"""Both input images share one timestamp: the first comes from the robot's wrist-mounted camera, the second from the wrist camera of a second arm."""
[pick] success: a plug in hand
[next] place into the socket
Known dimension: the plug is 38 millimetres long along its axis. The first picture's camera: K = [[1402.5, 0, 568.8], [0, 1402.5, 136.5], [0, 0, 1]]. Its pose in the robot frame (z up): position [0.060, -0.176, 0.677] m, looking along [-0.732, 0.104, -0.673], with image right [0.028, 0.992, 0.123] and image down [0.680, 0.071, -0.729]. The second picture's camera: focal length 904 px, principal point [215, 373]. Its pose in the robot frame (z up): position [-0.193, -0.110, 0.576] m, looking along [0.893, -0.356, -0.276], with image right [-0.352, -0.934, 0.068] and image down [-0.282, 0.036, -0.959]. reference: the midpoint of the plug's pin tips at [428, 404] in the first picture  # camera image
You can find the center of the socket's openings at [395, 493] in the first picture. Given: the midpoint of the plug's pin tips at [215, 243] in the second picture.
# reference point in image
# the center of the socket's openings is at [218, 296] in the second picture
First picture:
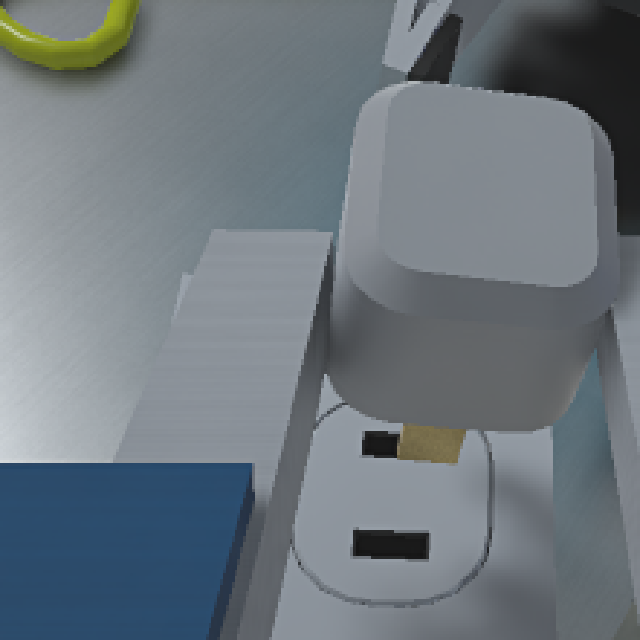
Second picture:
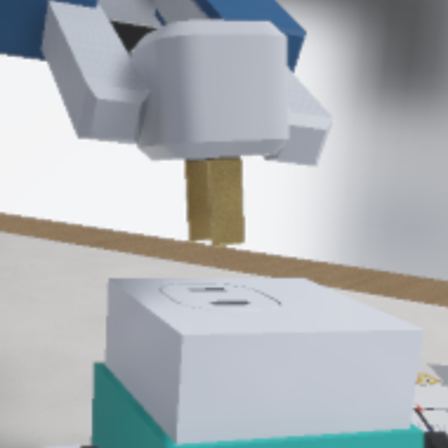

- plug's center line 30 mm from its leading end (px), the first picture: [474, 236]
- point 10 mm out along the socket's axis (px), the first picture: [398, 440]
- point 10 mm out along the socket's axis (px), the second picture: [222, 246]
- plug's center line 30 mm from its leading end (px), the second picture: [207, 78]
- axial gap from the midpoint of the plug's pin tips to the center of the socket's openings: 11.1 mm
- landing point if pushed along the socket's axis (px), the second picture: [212, 300]
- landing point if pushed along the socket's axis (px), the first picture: [423, 463]
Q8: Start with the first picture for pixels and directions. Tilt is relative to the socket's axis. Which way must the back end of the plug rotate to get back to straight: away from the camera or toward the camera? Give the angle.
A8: Away from the camera, 5°
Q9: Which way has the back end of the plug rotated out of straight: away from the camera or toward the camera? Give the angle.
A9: Toward the camera, 5°
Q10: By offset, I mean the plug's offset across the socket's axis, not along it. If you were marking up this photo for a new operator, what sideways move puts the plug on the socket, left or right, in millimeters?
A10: Left, 2.9 mm
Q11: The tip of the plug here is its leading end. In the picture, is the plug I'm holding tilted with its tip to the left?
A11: Yes
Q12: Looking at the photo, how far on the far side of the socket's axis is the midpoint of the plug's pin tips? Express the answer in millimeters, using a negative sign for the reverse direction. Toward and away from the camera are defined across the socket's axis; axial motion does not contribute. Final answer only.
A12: 4.1
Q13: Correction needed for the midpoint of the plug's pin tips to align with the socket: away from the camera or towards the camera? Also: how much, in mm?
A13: towards, 4.1 mm
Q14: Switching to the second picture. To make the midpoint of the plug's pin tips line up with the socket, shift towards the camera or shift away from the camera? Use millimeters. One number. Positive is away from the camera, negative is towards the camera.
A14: 4.8
